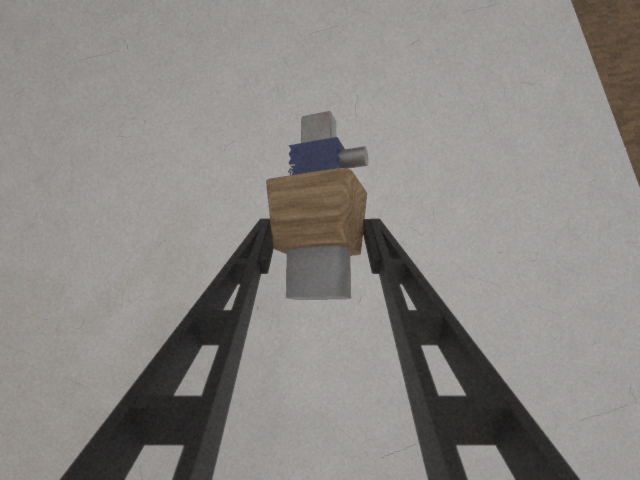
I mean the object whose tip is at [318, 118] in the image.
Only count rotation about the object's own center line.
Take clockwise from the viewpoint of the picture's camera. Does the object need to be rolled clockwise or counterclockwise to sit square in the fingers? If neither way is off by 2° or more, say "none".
clockwise
